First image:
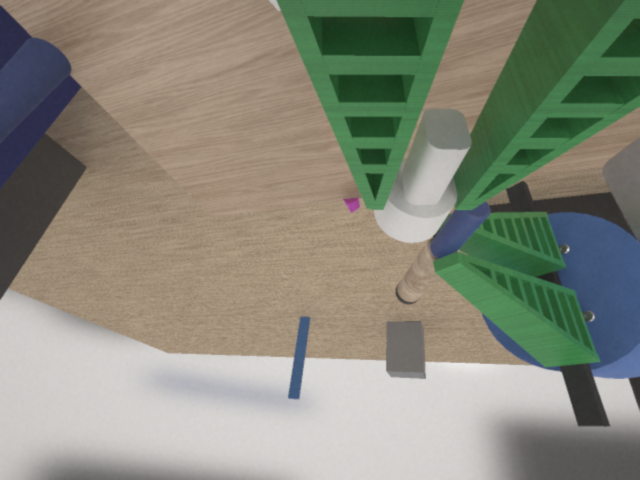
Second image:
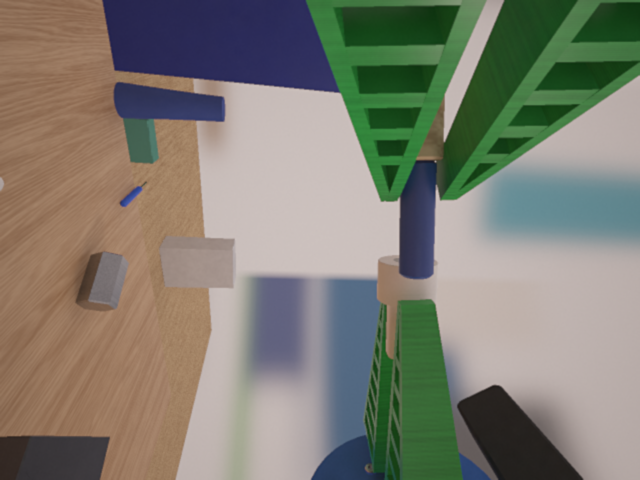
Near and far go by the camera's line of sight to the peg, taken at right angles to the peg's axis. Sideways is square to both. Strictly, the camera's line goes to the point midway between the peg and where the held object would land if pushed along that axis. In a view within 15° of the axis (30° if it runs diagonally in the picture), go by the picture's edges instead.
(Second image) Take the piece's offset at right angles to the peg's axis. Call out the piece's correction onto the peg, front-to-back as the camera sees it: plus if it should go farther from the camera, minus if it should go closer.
-22.0 mm

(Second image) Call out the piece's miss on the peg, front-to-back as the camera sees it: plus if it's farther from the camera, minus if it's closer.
+22.0 mm

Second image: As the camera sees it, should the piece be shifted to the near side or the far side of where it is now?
the near side

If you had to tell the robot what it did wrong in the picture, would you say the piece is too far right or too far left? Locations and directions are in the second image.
I'd say it's too far left.

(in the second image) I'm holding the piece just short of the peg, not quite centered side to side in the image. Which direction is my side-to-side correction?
Rightward.

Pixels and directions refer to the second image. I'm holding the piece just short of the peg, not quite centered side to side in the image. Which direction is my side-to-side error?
Leftward.
